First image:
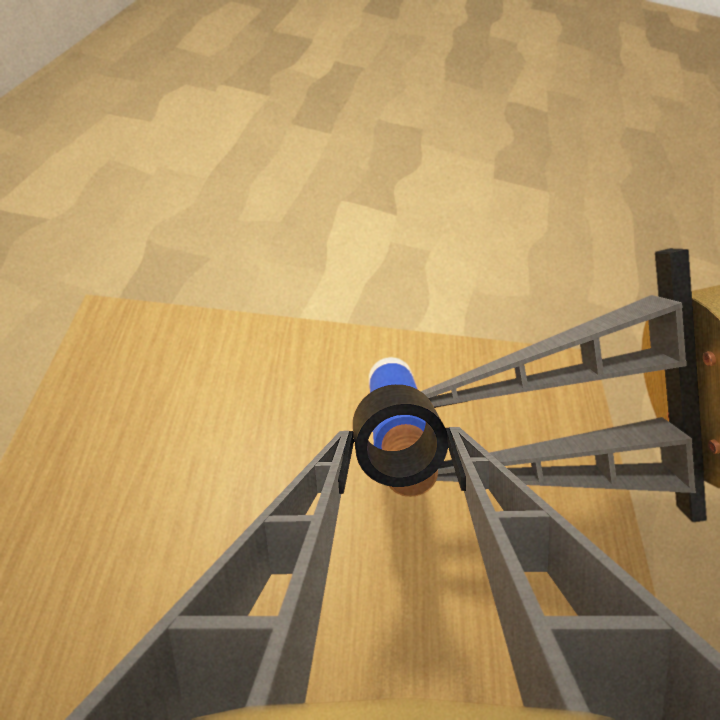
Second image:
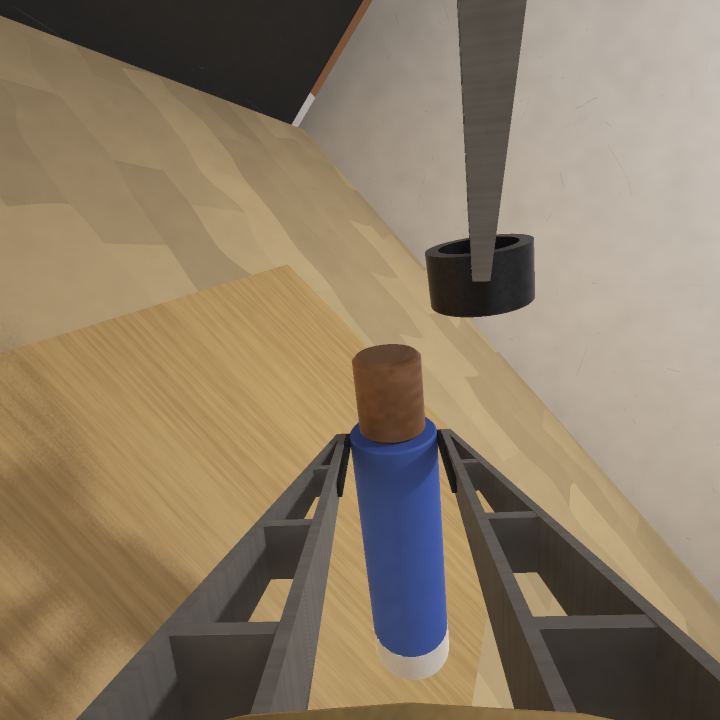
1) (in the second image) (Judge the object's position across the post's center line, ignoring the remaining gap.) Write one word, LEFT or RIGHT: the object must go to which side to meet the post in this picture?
LEFT

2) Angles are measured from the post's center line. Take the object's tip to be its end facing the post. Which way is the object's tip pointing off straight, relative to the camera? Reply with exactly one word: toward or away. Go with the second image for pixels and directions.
away

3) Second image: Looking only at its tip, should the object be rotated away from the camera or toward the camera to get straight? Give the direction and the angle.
Toward the camera, 4°

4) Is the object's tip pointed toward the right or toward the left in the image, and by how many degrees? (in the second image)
Toward the right, 3°
